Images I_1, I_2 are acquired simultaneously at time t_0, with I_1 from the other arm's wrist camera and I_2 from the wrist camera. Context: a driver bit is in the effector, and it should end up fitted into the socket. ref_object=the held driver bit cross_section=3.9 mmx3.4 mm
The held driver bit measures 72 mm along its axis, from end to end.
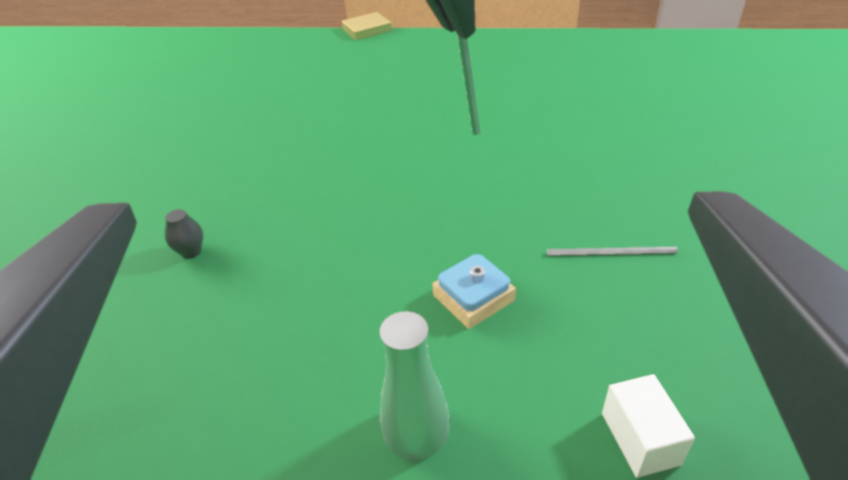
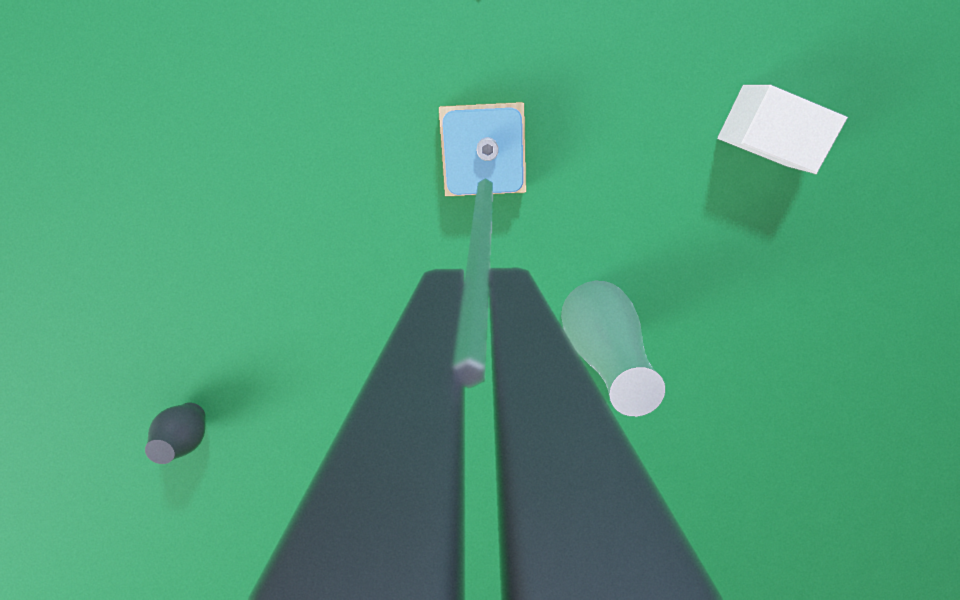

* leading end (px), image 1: (476, 133)
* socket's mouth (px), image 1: (477, 270)
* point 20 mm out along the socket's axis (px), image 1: (477, 241)
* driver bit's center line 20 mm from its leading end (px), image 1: (470, 91)
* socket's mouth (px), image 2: (487, 150)
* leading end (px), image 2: (485, 186)
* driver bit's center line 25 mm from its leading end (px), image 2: (481, 226)
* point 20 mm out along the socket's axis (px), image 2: (489, 156)
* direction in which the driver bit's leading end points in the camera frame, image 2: [0.02, -0.48, 0.88]
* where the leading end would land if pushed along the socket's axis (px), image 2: (481, 148)
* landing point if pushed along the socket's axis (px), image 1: (475, 267)

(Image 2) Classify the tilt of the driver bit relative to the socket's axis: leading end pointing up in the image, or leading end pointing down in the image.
up

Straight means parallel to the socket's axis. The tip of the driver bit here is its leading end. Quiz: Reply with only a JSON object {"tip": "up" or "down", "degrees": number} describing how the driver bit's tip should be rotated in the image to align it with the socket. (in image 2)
{"tip": "down", "degrees": 7.2}

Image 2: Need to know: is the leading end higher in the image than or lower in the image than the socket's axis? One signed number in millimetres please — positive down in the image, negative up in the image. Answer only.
-0.5

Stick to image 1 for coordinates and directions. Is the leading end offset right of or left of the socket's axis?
left

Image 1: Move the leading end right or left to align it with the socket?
right

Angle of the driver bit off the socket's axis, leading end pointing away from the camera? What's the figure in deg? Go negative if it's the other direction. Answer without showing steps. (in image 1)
2.4
